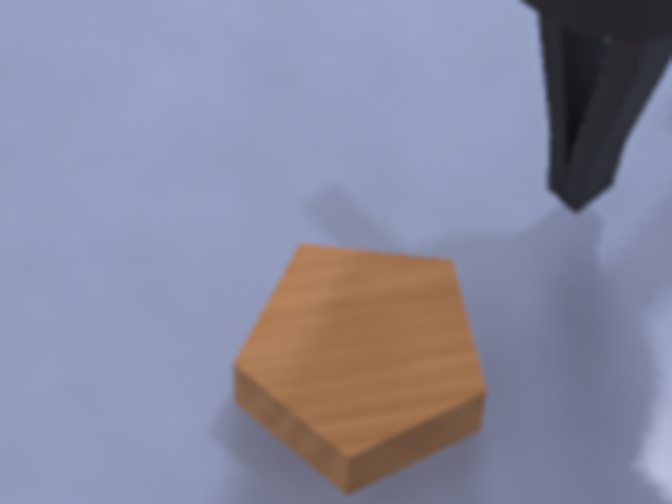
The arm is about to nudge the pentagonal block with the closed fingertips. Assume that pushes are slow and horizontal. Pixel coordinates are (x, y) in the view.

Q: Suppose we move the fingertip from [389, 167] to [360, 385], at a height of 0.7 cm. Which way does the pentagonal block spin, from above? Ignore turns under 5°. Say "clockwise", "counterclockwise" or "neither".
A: neither
